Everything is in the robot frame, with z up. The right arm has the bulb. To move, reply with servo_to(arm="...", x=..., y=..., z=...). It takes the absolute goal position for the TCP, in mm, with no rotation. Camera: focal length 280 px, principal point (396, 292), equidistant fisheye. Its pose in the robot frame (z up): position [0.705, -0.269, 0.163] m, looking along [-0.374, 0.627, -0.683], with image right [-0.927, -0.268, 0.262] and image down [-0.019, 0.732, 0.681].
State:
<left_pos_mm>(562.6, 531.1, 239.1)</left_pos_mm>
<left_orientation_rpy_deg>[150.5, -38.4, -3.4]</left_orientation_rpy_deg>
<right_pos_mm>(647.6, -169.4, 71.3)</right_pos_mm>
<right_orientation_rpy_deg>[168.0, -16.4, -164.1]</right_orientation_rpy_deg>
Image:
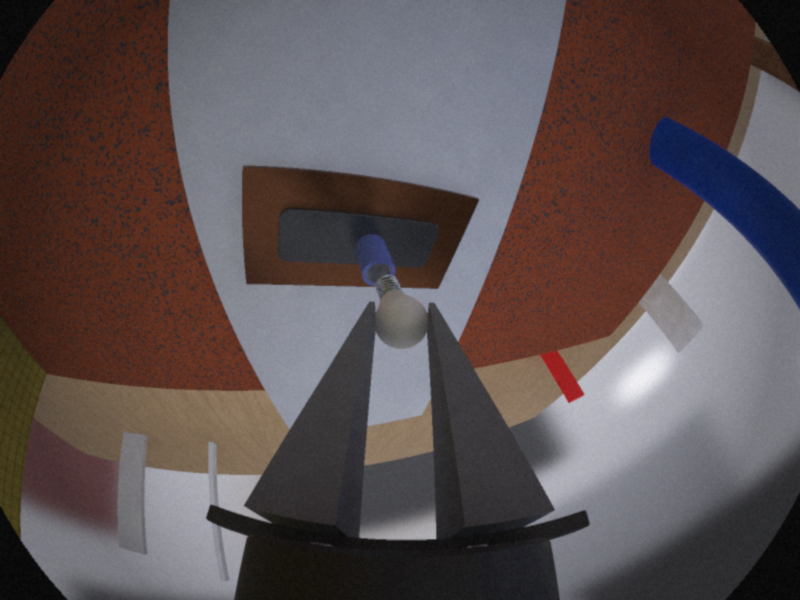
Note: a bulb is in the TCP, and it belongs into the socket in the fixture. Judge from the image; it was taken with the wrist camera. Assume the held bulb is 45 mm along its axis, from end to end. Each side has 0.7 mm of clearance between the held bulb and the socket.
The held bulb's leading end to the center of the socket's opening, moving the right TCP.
servo_to(arm="right", x=649.9, y=-169.1, z=62.0)
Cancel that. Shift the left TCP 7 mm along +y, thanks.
servo_to(arm="left", x=562.6, y=538.1, z=239.1)
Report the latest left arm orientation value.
[150.5, -38.4, -3.4]
